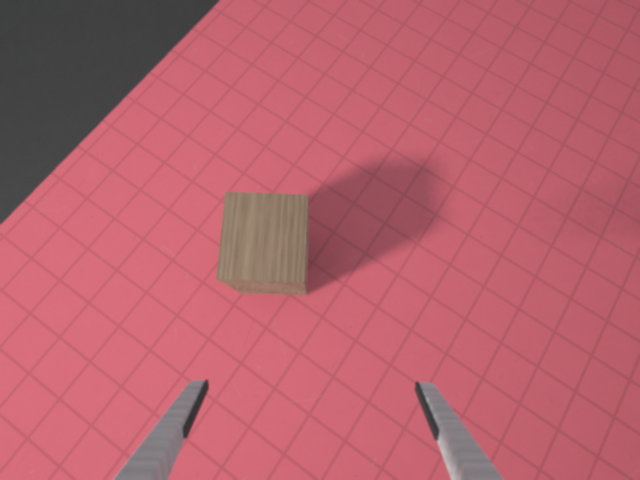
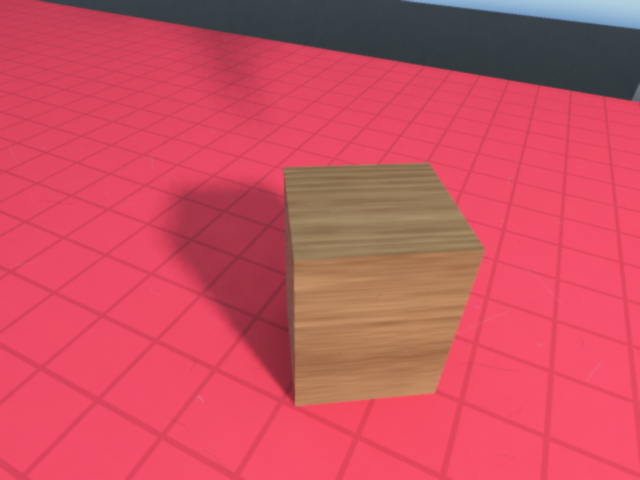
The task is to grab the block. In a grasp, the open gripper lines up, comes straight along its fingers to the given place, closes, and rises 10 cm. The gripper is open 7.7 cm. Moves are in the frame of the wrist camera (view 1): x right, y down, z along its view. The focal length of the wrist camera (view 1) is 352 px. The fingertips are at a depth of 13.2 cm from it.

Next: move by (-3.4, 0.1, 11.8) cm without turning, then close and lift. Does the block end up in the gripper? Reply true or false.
false

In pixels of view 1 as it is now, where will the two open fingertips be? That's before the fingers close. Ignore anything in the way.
(212, 316) and (321, 318)

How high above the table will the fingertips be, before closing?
3.5 cm

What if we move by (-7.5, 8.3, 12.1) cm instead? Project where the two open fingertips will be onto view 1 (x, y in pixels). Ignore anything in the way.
(157, 430) and (265, 431)

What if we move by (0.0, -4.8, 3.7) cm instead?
(233, 250) and (393, 253)
